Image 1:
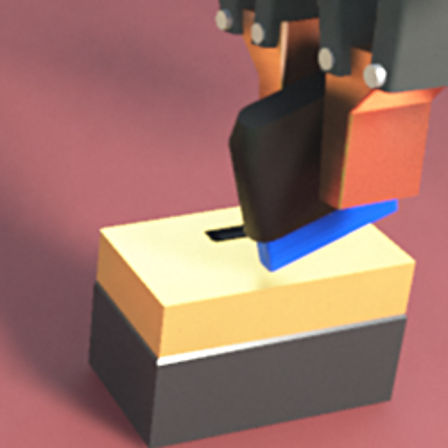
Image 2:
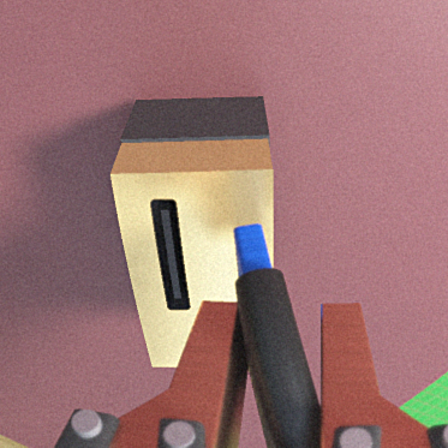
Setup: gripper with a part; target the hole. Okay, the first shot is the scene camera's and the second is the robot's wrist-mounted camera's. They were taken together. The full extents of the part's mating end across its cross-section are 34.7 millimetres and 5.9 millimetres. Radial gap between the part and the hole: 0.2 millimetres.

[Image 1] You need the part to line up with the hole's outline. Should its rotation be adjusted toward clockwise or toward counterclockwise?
It should be adjusted toward clockwise.

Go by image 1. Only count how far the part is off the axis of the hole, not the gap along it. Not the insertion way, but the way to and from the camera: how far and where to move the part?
13.6 mm farther from the camera

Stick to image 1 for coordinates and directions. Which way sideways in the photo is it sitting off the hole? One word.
right

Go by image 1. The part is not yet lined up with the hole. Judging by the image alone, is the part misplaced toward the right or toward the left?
Toward the right

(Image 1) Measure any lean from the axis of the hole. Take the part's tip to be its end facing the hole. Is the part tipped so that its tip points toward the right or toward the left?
Its tip points toward the right.

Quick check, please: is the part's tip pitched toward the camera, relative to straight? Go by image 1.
No

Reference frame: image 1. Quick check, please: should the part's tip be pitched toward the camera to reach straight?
Yes

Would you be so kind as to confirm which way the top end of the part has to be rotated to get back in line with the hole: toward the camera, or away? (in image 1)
Away
